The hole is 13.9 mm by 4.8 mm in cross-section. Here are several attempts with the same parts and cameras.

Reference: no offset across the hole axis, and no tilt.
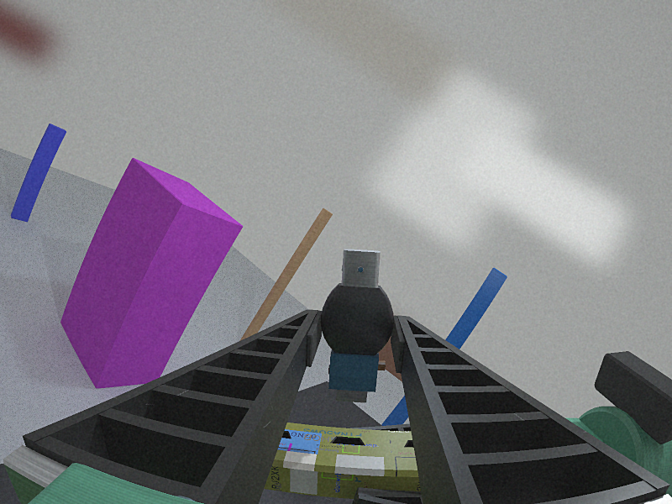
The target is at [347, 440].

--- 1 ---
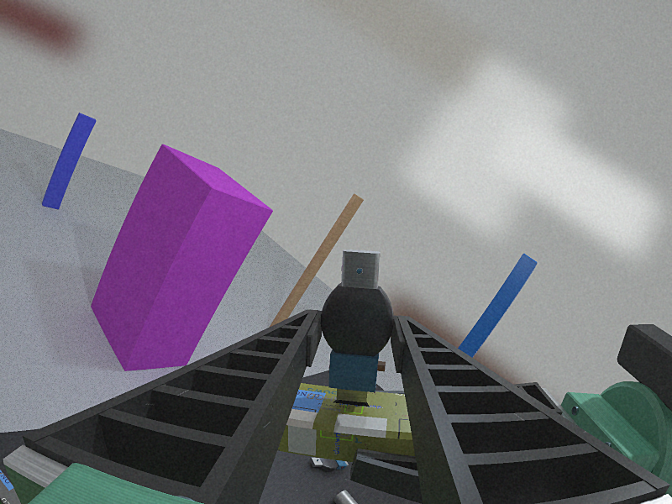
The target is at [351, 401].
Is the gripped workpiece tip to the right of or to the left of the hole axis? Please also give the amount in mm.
0 mm
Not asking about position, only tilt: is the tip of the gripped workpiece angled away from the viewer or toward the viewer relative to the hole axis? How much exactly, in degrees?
0°
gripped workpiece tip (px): [351, 398]
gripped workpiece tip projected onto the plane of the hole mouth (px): [351, 401]

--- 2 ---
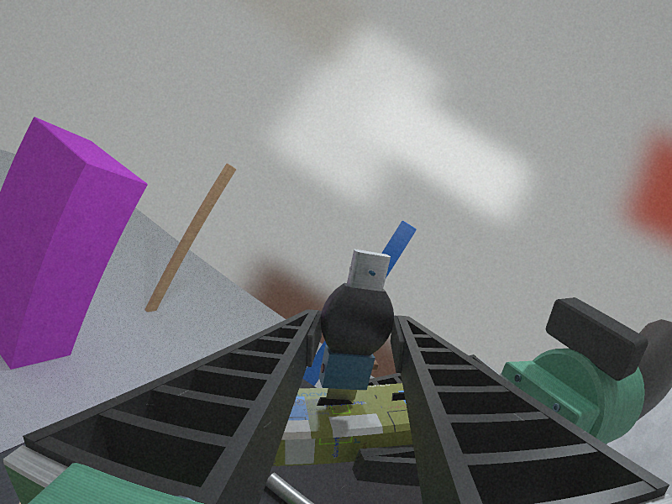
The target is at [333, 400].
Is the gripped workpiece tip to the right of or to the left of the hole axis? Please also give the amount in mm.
2 mm right
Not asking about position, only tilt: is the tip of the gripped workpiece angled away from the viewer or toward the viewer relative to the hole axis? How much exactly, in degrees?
3° toward
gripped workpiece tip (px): [339, 397]
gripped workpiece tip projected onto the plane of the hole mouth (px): [339, 398]

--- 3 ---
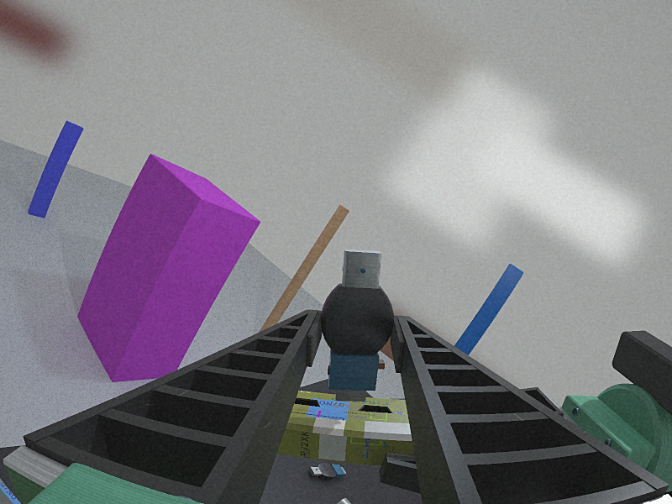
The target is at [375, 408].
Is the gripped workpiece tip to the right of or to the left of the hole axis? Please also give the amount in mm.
11 mm left
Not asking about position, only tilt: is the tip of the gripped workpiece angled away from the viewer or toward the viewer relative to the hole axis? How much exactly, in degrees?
1° away
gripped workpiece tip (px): [350, 399]
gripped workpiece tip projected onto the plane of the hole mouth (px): [348, 417]

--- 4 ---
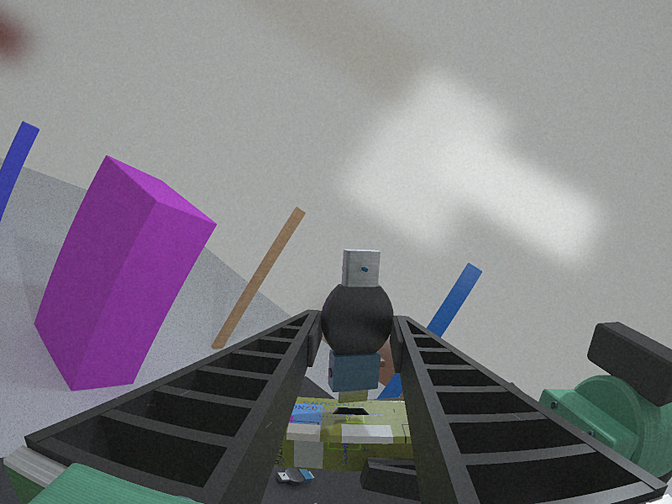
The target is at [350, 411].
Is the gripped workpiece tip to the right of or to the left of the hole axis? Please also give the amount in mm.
0 mm
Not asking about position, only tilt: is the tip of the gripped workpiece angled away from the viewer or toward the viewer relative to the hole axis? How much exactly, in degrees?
0°
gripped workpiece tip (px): [351, 400]
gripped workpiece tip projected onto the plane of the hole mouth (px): [350, 411]

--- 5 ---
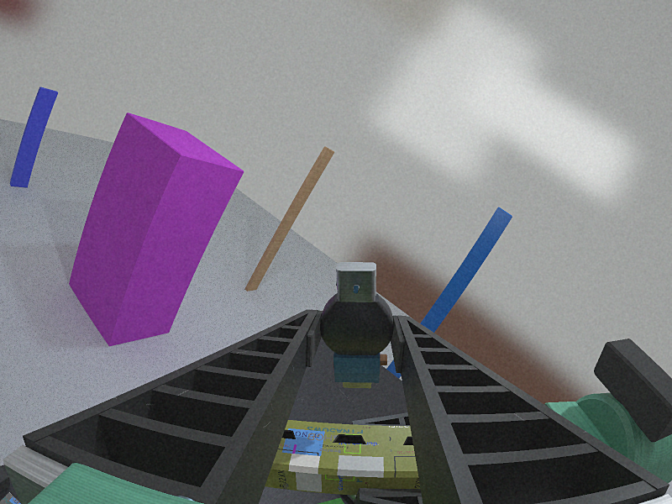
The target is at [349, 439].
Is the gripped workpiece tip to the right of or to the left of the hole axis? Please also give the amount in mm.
2 mm right
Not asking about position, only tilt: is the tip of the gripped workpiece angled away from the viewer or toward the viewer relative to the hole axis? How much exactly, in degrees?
13° away
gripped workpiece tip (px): [357, 384]
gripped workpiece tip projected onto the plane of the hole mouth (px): [355, 424]

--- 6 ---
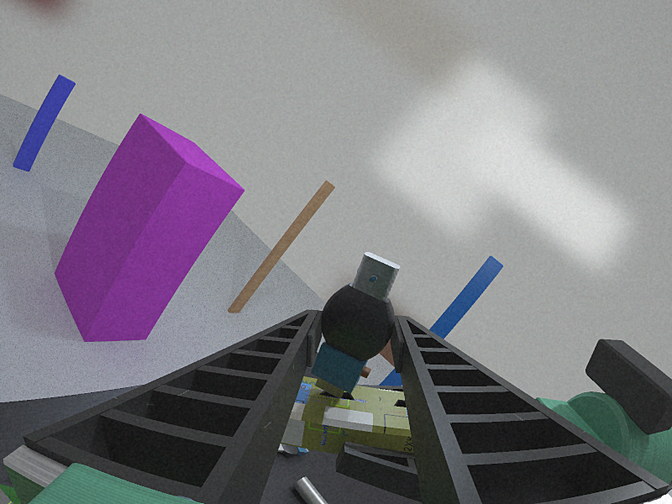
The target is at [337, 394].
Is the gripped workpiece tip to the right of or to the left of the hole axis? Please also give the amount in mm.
4 mm left
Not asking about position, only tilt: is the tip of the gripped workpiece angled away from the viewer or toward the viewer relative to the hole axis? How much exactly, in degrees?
6° away
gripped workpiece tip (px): [329, 390]
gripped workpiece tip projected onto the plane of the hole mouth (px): [328, 393]

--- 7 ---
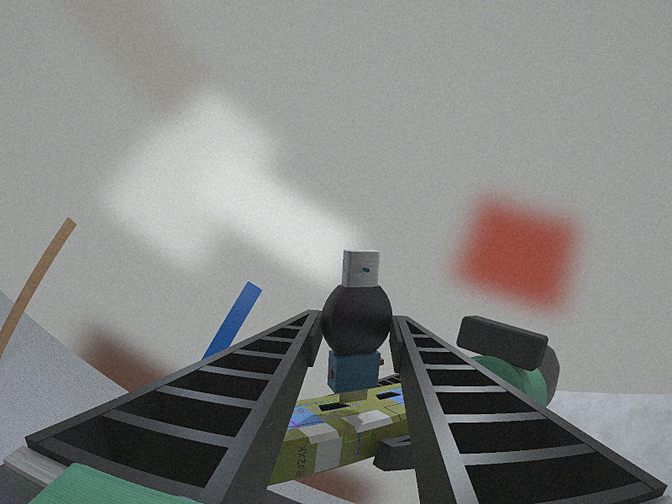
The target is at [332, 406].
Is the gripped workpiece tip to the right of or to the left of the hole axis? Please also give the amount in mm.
7 mm right
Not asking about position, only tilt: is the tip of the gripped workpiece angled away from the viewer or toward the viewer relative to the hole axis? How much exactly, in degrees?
7° away
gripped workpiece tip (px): [351, 399]
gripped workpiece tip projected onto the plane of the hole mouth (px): [350, 408]
